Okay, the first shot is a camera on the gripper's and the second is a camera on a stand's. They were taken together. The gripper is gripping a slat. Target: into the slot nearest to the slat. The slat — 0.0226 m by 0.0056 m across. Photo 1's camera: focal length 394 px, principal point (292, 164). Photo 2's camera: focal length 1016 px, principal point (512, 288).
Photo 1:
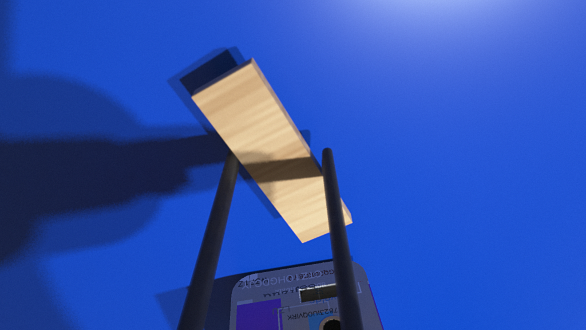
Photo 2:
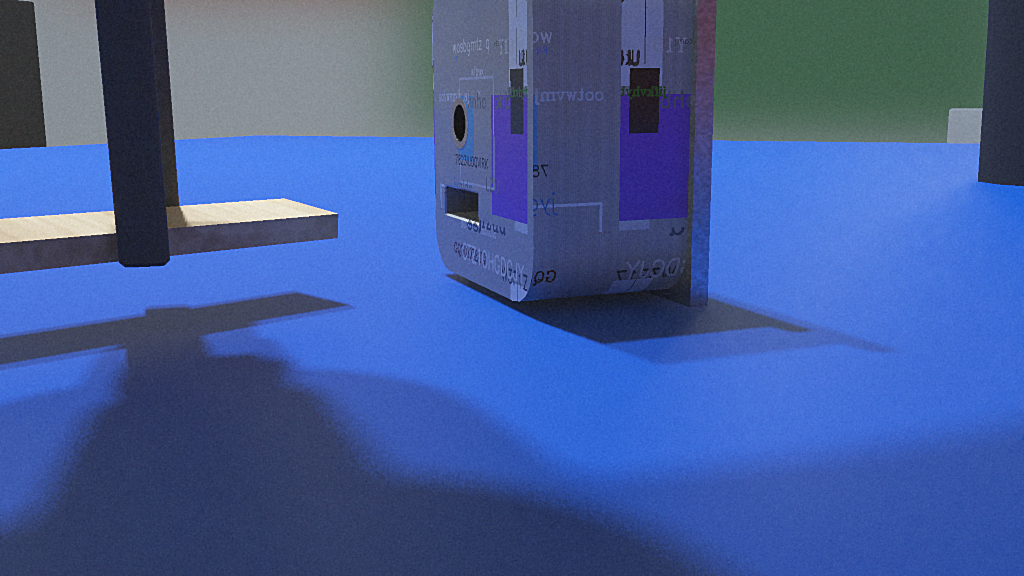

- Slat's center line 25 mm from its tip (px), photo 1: (297, 186)

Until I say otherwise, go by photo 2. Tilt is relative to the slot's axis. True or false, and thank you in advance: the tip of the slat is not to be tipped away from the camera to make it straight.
True

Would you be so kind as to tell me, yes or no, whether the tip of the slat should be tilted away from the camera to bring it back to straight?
No
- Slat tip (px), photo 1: (326, 228)
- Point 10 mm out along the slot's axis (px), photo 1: (324, 276)
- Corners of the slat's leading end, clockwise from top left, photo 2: (284, 198), (338, 213), (338, 238), (284, 221)
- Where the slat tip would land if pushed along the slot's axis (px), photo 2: (455, 210)
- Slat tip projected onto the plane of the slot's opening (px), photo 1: (333, 286)
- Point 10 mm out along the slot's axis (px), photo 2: (420, 205)
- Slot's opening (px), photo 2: (460, 203)
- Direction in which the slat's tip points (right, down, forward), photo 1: [0.49, 0.72, 0.50]
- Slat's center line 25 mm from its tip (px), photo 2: (210, 226)
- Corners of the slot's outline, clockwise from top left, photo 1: (299, 289), (350, 281), (353, 293), (301, 301)

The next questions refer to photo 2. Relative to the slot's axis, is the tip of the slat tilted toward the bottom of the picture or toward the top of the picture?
Up

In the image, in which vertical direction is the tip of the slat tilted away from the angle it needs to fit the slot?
Up

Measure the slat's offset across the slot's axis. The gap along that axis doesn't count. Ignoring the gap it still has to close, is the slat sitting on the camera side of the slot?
No

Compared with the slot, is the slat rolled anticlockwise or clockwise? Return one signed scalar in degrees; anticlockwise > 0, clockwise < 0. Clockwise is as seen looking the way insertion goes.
-5

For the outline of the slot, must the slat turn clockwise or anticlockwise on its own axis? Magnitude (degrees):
Anticlockwise, 5°
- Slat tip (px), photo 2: (310, 217)
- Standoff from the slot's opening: 35.4 mm
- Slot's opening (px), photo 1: (326, 291)

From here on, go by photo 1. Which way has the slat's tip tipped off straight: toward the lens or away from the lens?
Away from the lens, by 2°.

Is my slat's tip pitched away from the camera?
Yes.
